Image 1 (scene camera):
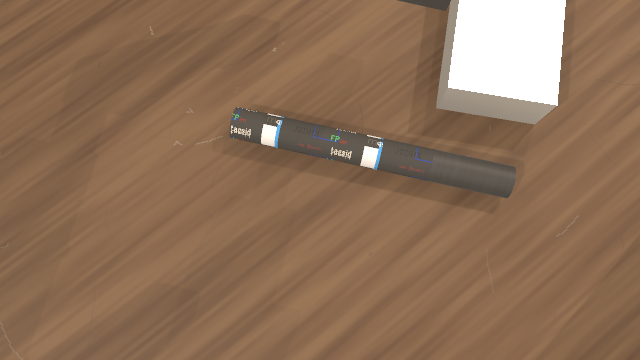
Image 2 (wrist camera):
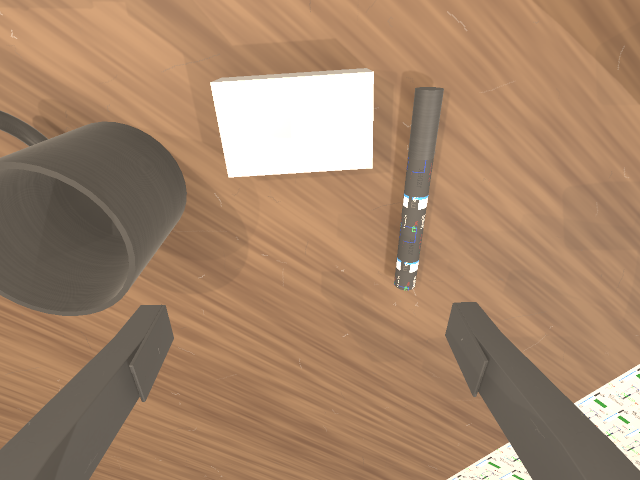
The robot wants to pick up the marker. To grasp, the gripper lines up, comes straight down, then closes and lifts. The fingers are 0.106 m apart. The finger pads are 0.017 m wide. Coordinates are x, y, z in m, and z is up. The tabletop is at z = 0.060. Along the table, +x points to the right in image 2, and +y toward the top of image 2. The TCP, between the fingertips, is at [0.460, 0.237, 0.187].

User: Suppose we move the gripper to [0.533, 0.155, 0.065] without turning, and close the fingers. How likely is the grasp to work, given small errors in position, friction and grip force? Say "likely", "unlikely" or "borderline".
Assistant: unlikely
